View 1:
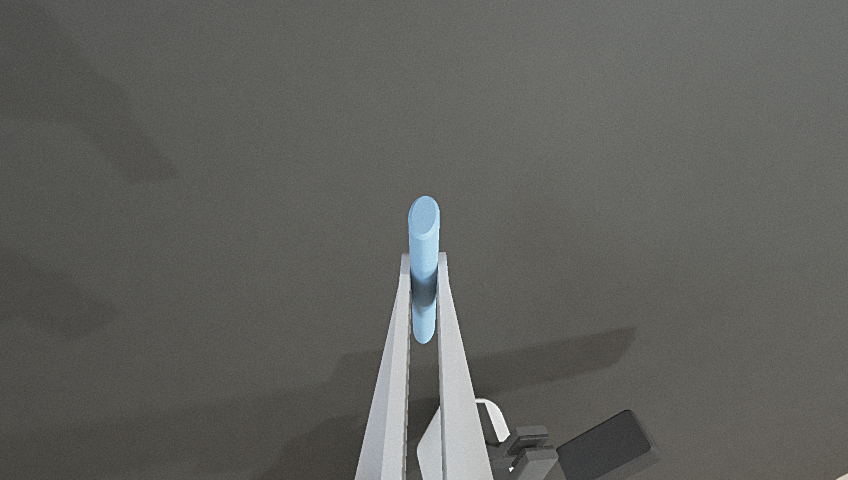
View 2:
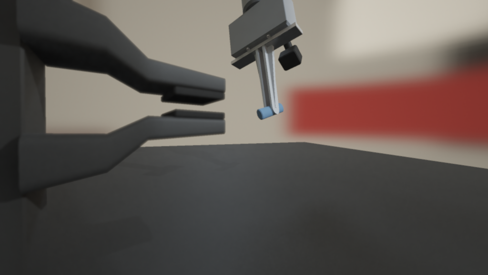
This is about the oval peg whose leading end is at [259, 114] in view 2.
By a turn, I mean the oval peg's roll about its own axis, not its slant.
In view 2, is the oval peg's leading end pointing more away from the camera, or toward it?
toward

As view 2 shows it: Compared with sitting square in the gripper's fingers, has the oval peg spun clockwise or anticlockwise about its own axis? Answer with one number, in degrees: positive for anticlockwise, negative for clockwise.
4

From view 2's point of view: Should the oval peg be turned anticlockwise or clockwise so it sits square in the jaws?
clockwise
